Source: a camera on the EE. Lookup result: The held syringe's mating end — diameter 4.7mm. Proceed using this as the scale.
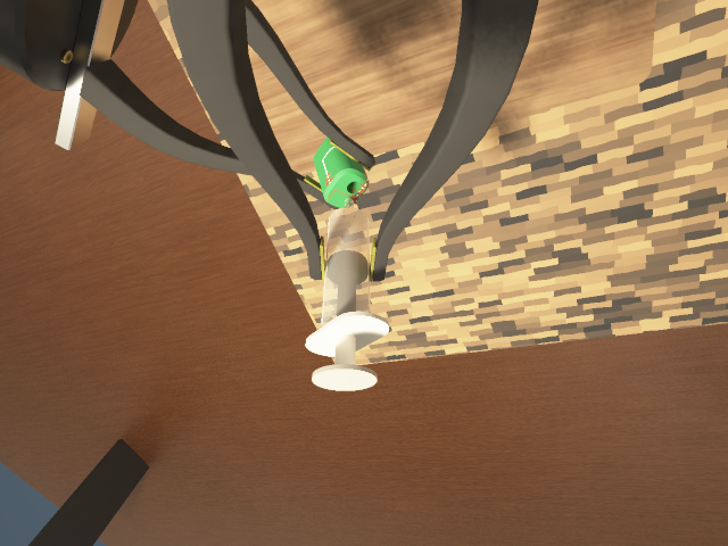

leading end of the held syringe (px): (349, 201)
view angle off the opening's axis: 39.4°
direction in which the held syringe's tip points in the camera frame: [0.00, -0.81, 0.58]
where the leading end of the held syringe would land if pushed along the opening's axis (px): (348, 198)
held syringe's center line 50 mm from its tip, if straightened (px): (379, 285)
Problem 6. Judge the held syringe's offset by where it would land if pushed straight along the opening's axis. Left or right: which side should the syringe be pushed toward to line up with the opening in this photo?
right
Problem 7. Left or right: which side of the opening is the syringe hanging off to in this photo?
left
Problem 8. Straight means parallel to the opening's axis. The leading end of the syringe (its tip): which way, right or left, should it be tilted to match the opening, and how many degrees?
Left, 14.6°
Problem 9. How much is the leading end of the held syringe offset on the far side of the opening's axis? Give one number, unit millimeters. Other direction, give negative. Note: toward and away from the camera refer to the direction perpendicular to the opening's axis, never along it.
4.6
